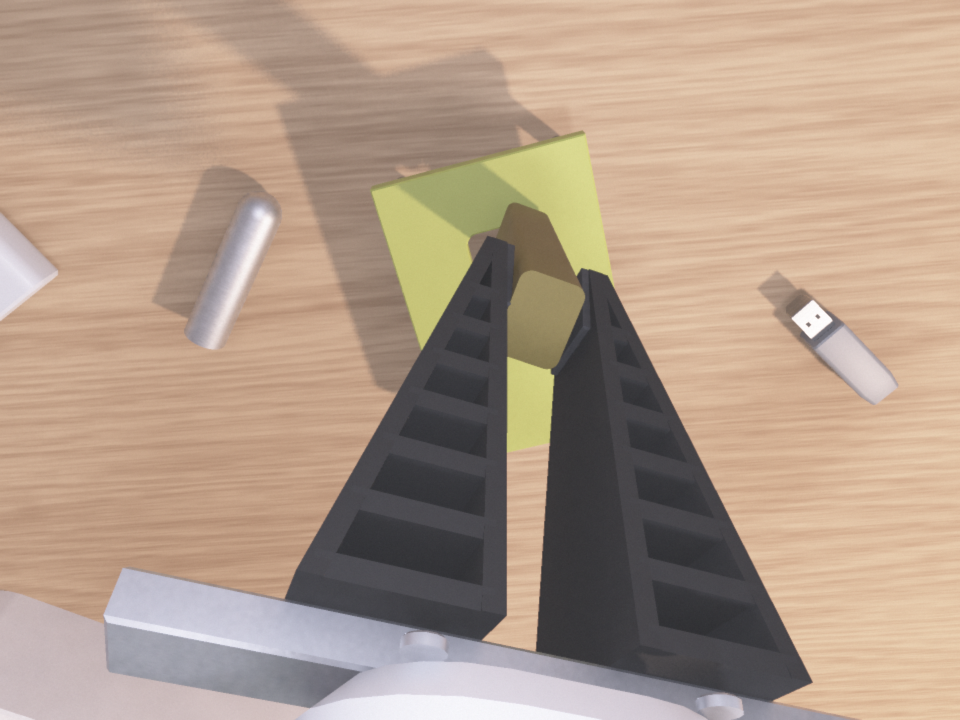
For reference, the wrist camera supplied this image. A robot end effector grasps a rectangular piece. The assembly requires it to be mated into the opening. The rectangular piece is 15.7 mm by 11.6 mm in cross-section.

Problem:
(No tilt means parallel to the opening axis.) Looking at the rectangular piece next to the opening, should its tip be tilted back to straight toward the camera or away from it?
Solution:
Its tip should be tilted back toward the camera.

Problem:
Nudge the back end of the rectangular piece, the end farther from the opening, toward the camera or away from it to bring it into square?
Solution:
Away from it

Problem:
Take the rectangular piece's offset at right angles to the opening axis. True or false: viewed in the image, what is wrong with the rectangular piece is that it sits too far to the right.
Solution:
True

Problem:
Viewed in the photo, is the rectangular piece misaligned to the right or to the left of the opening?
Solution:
Right

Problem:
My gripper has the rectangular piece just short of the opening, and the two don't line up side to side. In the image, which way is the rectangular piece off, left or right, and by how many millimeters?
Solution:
Right, 7.1 mm

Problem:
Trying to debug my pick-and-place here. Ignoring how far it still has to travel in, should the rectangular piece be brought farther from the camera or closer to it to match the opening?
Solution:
Farther

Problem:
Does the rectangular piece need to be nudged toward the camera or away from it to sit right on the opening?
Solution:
Away from it

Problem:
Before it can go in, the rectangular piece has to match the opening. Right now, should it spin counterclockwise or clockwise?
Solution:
counterclockwise

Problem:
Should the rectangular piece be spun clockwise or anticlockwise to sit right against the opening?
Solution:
anticlockwise
